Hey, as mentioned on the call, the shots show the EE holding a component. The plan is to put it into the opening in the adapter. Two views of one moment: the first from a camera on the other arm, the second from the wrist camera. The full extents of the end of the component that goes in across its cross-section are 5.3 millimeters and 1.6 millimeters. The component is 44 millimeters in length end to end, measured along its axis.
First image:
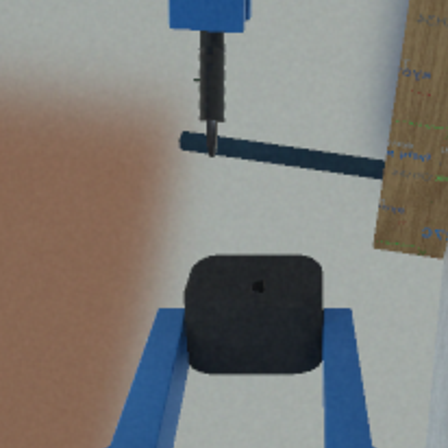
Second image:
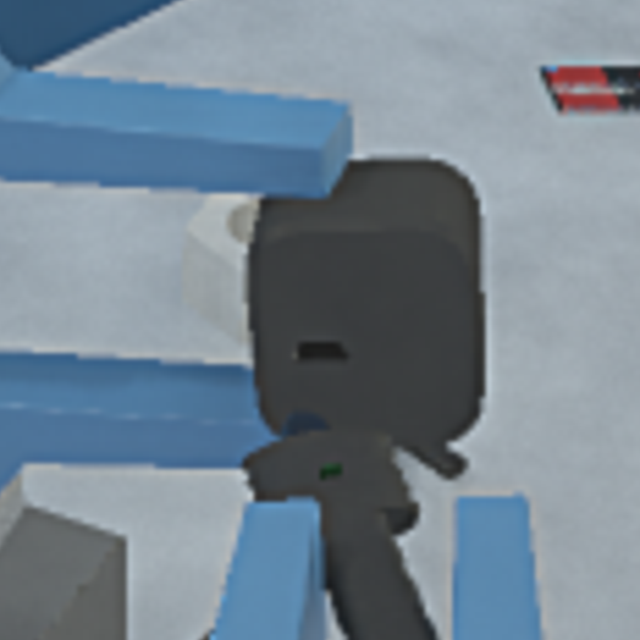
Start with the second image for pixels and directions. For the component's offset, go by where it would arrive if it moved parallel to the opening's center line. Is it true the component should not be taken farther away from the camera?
No
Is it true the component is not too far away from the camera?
Yes
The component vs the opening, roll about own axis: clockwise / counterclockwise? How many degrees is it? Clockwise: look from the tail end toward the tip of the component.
0 degrees
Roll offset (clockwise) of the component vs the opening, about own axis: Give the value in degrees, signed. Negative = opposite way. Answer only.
0
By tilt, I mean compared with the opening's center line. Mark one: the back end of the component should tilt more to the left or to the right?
left
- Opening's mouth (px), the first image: [258, 286]
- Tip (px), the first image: [212, 157]
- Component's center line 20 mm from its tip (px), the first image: [212, 49]
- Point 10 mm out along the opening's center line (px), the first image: [257, 239]
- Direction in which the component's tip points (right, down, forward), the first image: [-0.02, 0.99, 0.11]
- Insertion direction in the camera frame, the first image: [0.00, 0.92, 0.39]
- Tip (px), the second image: [299, 414]
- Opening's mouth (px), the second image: [320, 351]
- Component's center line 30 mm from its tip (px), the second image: [376, 602]
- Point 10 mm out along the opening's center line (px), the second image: [312, 400]
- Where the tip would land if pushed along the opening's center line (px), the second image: [321, 282]
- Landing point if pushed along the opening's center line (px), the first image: [218, 284]
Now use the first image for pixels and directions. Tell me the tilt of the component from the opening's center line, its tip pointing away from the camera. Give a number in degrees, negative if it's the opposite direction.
-16
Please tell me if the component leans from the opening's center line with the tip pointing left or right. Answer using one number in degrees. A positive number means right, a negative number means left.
-3
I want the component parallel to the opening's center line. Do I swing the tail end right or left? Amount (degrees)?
Left, 3 degrees
